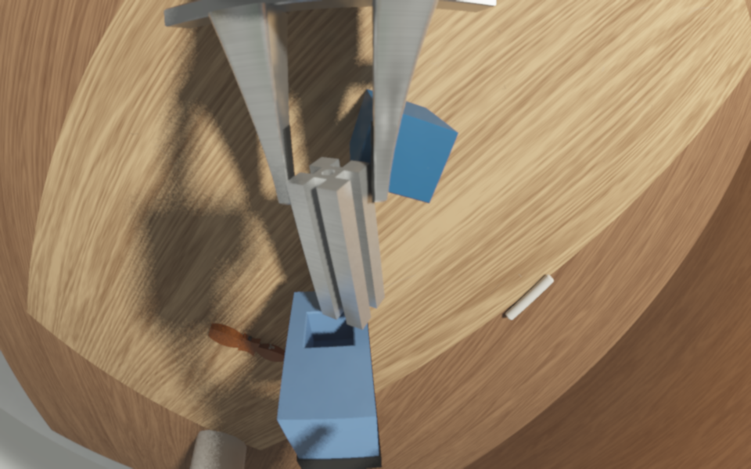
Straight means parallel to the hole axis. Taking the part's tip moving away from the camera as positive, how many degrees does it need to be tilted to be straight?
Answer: -5°

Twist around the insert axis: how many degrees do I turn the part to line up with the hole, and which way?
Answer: 33°, counterclockwise

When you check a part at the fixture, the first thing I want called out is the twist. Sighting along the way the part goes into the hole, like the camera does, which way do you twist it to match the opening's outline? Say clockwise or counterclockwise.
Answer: counterclockwise

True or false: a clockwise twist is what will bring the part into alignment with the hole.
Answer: False

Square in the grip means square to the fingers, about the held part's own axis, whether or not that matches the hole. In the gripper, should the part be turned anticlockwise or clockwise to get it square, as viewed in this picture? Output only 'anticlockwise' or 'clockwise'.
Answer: anticlockwise

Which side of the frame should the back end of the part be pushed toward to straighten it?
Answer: Right

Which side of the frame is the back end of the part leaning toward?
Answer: Left

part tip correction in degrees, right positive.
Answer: -5

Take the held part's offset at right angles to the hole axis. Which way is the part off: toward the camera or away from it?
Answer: Away from the camera, 4.0 mm.

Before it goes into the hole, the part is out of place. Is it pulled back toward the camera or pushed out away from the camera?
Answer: Pushed out

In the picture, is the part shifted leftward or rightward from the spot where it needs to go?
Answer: It's shifted rightward.
